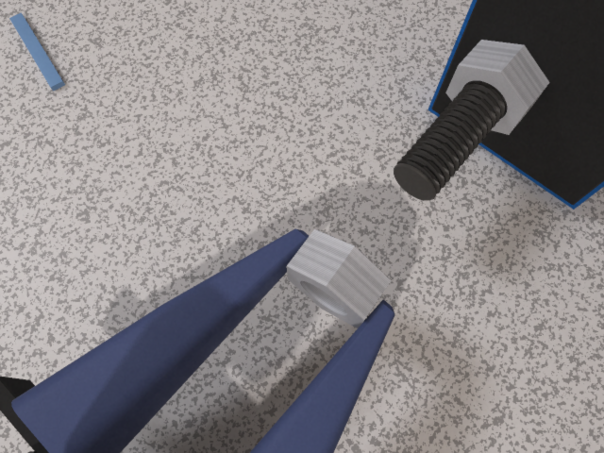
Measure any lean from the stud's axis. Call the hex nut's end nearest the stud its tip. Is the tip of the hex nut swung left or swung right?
It's swung left.
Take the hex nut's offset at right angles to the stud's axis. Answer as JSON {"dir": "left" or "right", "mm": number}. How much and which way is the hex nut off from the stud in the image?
{"dir": "right", "mm": 1.1}
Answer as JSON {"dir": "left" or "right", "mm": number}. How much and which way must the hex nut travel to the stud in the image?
{"dir": "left", "mm": 1.1}
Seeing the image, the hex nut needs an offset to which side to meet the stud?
The left
